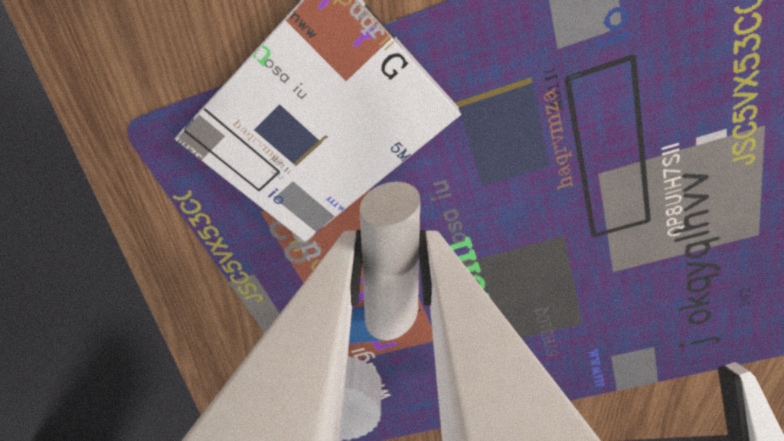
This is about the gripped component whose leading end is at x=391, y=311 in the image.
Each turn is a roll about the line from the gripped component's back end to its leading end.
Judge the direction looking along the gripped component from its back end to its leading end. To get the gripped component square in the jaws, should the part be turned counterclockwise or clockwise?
Counterclockwise

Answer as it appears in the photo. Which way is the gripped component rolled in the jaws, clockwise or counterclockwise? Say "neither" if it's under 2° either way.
Clockwise

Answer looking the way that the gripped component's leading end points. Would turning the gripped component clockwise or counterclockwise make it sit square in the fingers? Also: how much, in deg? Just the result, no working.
13° counterclockwise
